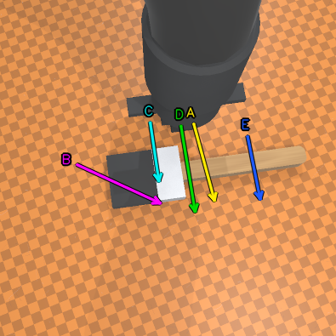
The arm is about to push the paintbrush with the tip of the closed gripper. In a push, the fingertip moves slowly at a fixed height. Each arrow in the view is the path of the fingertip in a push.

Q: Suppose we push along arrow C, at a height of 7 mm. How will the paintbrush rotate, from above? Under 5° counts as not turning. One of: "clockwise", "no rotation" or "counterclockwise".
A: counterclockwise
